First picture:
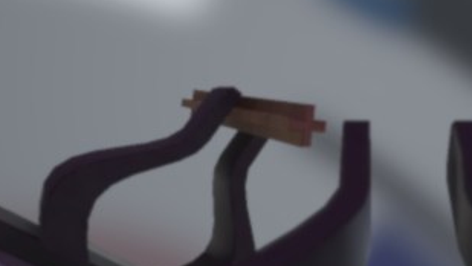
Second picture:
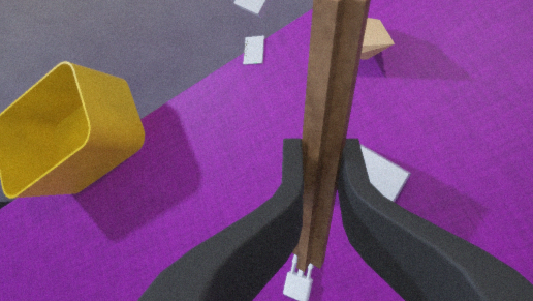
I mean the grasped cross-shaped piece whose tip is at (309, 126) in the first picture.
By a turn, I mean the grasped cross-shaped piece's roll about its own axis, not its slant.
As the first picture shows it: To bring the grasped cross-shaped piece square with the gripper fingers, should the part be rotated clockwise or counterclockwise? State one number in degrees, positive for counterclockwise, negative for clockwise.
-31
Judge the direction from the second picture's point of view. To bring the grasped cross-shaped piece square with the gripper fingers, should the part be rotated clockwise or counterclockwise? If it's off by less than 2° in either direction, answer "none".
Counterclockwise
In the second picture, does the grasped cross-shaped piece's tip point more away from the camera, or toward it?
Away
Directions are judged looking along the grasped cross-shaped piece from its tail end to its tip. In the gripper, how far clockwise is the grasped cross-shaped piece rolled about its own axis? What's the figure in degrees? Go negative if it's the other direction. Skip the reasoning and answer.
+31
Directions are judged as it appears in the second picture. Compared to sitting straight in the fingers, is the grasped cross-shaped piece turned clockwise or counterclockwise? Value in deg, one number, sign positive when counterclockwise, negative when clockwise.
-31
